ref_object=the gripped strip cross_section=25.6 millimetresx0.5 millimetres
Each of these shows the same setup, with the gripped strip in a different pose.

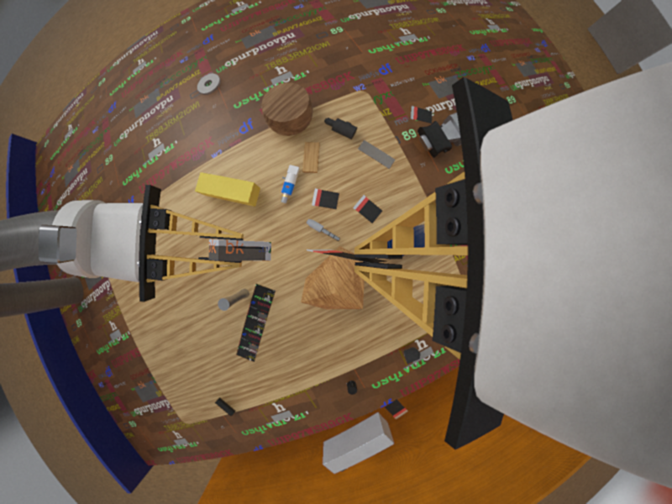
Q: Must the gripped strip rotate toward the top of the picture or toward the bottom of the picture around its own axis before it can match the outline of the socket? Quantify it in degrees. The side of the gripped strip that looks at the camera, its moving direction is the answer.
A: 0°
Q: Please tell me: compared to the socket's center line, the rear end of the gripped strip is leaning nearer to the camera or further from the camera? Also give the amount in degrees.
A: 12° further
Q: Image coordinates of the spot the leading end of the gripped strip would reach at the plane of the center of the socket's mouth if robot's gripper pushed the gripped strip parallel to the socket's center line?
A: [251, 245]
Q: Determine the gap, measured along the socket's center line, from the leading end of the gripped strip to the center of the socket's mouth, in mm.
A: 69

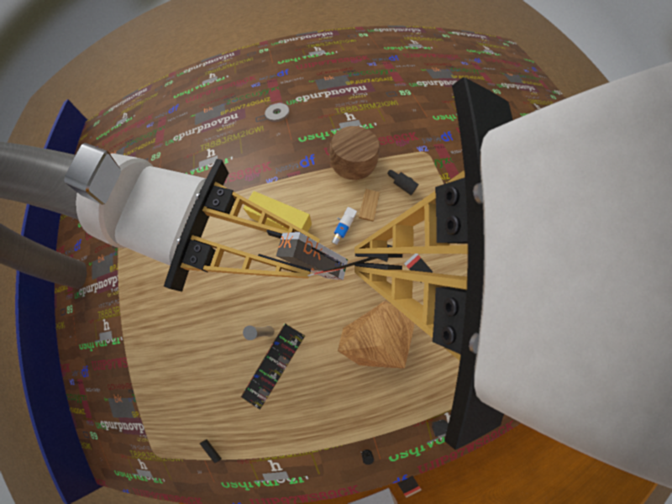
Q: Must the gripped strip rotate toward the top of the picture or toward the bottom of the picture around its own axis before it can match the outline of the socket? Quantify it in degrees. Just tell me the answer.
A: 23° up
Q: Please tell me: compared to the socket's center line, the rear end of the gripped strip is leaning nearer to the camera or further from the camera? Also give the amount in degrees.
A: 10° further
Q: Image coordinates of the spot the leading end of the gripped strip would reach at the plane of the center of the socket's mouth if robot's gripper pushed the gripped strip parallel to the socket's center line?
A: [311, 272]
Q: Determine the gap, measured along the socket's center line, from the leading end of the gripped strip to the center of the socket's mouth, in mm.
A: 8

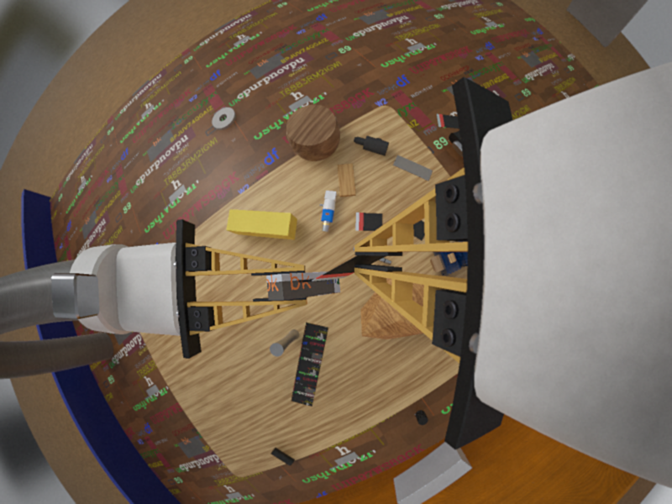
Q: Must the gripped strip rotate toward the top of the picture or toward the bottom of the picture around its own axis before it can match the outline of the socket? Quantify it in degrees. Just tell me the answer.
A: 0°
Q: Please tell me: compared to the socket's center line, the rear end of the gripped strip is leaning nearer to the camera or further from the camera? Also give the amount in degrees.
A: 3° nearer
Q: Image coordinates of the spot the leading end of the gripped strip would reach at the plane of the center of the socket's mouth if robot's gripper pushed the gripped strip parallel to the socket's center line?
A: [315, 280]
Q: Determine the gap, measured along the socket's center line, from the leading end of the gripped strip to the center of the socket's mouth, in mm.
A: 12
